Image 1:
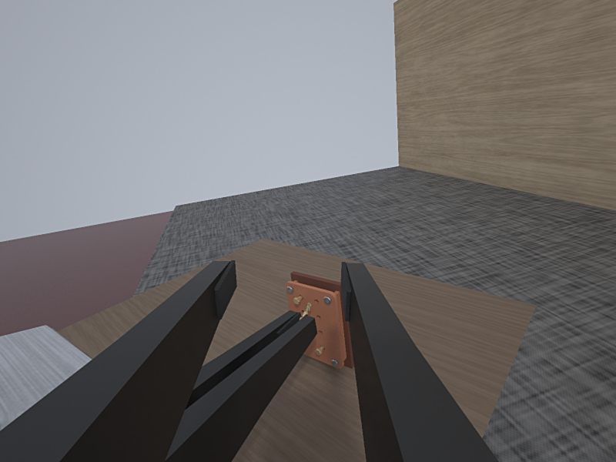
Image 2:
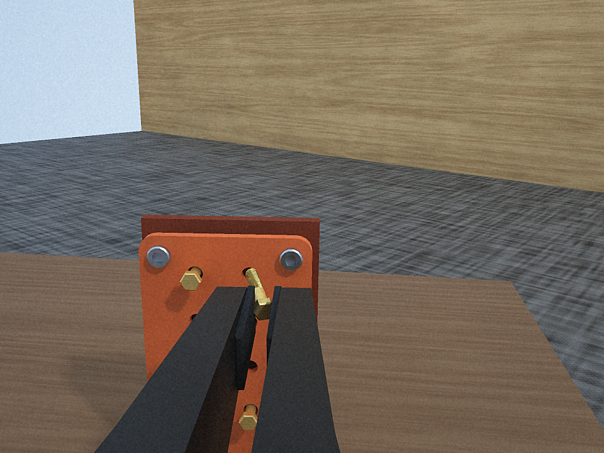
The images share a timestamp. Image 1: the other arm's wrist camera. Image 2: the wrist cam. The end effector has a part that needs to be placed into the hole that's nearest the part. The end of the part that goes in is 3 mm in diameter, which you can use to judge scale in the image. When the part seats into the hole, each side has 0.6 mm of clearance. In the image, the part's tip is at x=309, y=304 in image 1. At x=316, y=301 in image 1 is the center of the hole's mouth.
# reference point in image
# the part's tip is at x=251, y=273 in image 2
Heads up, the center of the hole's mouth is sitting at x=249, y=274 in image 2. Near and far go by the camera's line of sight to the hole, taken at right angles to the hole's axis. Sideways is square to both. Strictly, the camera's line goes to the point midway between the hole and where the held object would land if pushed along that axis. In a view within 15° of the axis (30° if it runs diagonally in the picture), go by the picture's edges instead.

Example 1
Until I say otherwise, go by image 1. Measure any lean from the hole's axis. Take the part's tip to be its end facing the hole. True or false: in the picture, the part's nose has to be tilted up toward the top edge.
False

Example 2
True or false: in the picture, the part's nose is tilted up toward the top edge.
True

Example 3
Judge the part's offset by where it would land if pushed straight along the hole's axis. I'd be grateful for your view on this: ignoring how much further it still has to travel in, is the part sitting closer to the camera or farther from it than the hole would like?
closer
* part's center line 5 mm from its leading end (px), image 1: x=307, y=309
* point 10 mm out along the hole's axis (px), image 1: x=308, y=308
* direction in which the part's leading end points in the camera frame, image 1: [0.29, -0.54, 0.79]
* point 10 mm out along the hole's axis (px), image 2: x=244, y=289
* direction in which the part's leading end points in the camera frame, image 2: [-0.27, -0.47, 0.84]
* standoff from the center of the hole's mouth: 10.3 mm
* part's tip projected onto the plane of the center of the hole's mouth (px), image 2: x=255, y=259
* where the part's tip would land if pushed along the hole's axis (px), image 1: x=317, y=297
